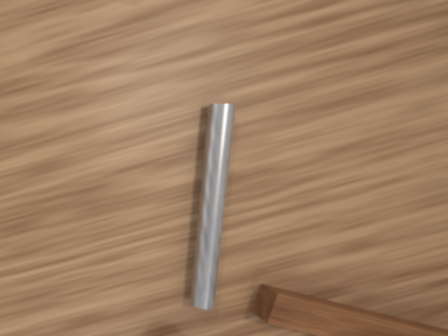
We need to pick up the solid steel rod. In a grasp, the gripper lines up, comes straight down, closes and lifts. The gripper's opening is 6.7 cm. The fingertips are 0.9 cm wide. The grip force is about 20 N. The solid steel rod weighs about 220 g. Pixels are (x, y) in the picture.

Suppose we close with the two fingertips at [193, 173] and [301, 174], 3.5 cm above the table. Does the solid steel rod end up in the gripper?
No.
